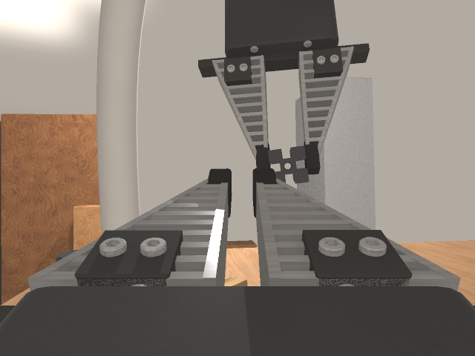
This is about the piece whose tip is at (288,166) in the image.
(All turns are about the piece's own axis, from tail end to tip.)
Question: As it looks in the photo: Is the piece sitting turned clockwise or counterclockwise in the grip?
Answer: counterclockwise

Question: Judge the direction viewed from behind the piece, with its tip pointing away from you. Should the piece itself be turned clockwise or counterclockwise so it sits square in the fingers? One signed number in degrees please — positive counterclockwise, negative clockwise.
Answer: 4

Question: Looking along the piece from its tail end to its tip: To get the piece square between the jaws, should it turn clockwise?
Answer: no
